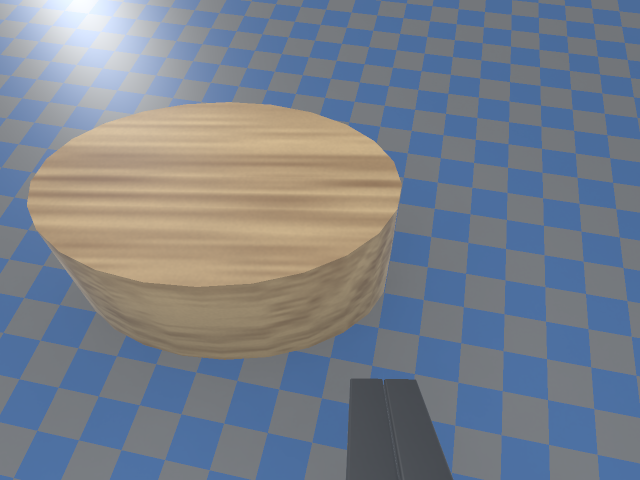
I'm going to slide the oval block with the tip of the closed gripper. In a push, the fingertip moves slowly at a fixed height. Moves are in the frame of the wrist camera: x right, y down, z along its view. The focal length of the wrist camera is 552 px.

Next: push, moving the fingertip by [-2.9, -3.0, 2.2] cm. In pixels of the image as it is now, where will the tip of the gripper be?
[248, 258]

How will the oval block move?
It slides along with almost no turn.

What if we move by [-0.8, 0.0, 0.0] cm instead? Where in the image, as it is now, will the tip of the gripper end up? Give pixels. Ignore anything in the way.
[343, 414]
